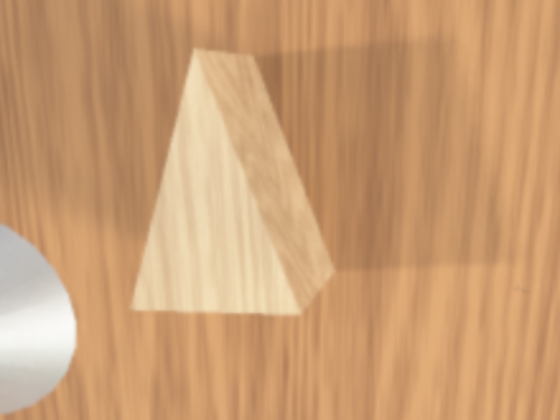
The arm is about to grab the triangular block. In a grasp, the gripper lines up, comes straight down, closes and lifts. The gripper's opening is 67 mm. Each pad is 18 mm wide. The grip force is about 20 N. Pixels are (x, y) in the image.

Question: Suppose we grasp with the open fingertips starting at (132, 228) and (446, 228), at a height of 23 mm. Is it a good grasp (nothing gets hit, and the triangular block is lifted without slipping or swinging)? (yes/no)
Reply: yes
